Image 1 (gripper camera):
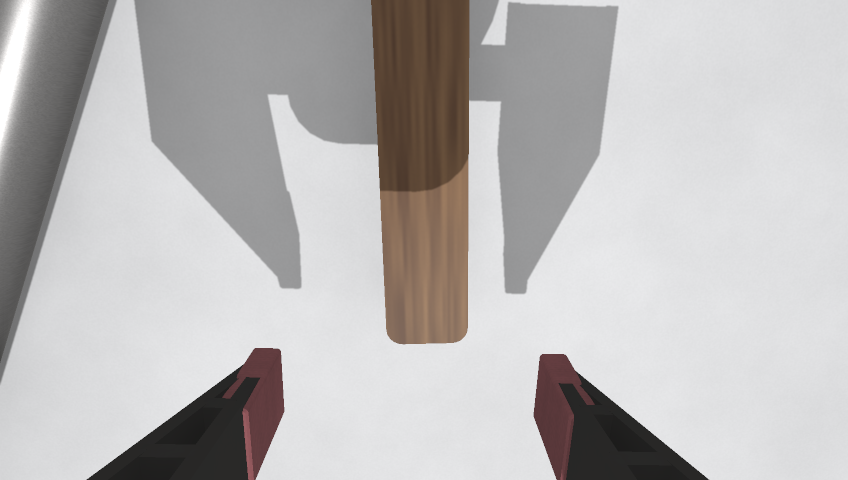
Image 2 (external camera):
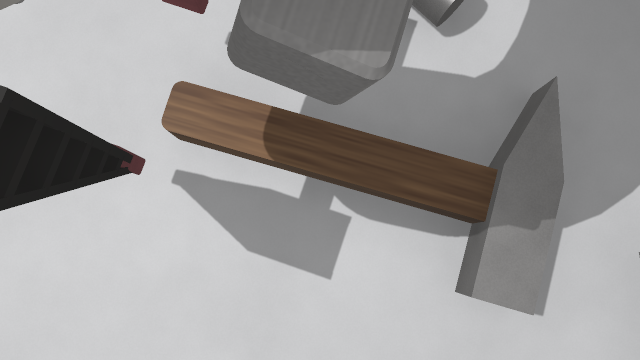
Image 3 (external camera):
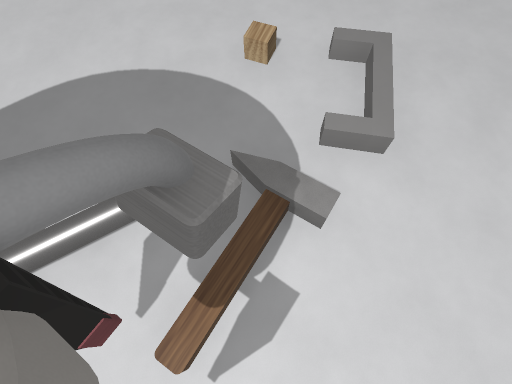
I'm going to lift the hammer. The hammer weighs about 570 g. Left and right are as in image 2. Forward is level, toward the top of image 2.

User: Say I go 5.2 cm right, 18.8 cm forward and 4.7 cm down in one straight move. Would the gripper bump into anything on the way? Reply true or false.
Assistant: true
